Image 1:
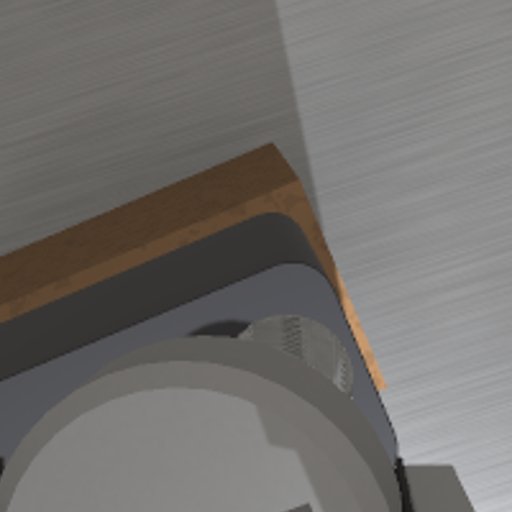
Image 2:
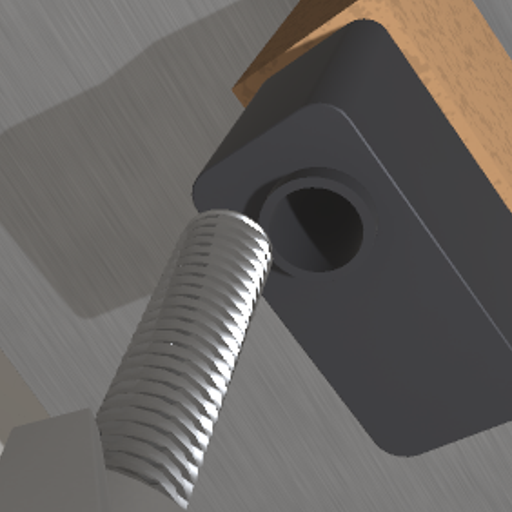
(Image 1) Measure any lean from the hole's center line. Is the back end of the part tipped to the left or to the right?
left

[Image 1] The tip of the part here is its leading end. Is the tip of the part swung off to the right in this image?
Yes.

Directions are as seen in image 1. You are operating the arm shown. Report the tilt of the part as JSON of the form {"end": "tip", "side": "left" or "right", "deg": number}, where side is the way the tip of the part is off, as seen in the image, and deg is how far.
{"end": "tip", "side": "right", "deg": 9}

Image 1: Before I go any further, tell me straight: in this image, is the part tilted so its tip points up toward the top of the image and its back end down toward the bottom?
No

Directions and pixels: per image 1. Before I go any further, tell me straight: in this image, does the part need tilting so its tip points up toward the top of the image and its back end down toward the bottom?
Yes

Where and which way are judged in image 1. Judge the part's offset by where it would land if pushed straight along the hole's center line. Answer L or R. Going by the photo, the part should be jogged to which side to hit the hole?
L

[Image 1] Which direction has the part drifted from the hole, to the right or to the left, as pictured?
It has drifted to the right.

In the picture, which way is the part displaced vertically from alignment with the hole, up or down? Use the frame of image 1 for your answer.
Up
